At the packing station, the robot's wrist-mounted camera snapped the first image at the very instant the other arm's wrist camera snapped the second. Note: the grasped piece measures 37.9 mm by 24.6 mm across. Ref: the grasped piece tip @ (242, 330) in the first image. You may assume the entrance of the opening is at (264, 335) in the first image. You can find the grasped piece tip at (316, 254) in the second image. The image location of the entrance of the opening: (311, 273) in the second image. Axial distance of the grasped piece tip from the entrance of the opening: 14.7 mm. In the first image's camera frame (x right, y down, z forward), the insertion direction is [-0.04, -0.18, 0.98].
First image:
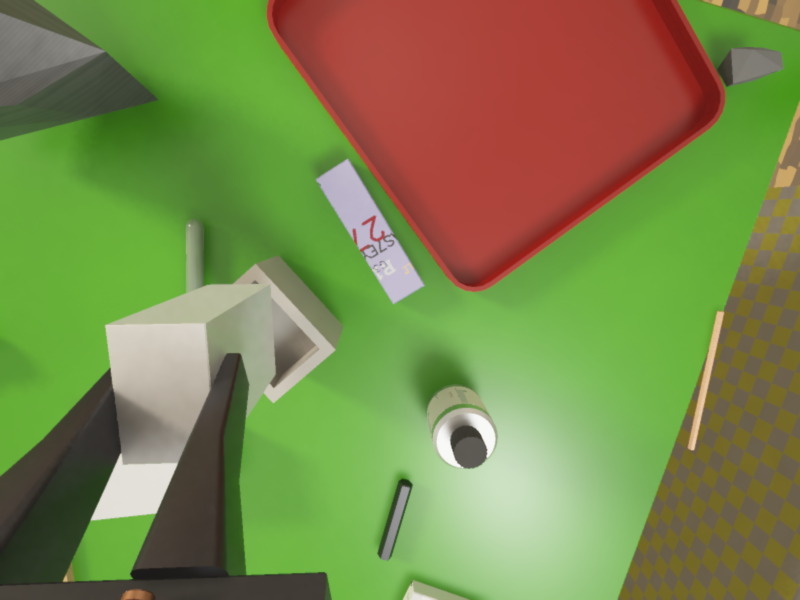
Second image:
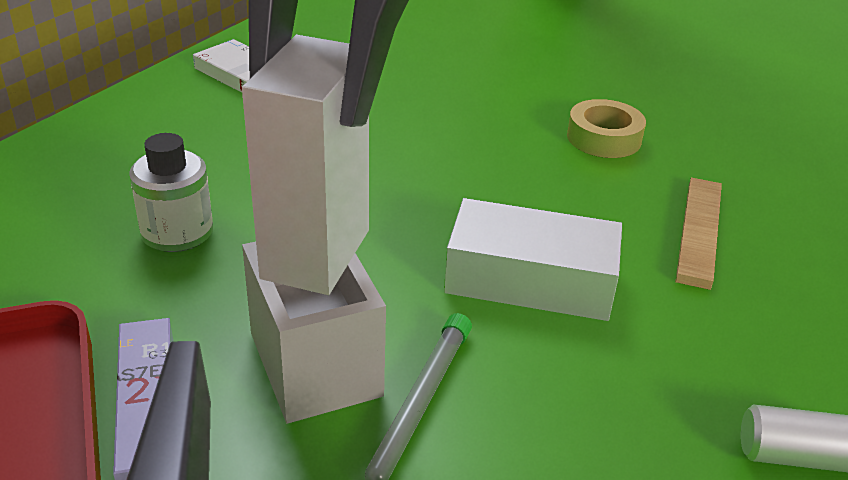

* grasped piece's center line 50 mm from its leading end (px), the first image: (194, 369)
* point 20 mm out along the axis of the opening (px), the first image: (252, 348)
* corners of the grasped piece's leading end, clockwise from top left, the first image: (208, 284), (270, 283), (275, 373), (215, 375)
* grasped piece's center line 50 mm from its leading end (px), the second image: (310, 127)
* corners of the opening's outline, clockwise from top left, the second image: (258, 249), (330, 234), (367, 300), (289, 319)
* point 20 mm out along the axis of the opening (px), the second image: (309, 229)
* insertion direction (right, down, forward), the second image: [-0.04, 0.80, 0.60]
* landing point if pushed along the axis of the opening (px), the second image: (317, 287)
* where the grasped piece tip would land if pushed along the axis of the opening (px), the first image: (252, 322)

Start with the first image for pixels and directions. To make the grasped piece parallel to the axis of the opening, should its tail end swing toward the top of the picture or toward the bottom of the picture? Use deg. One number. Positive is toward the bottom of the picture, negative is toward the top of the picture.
0

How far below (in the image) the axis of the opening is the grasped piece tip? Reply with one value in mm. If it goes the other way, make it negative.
-6

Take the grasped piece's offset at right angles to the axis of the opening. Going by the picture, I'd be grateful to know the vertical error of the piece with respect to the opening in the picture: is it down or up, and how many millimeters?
Up, 6 mm

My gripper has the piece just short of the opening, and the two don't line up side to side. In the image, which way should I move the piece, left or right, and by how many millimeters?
Right, 5 mm

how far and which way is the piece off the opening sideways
5 mm left

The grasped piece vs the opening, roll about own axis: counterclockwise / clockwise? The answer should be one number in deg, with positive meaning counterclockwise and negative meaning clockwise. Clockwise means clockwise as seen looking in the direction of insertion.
-40

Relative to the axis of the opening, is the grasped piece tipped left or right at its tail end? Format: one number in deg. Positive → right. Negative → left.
0
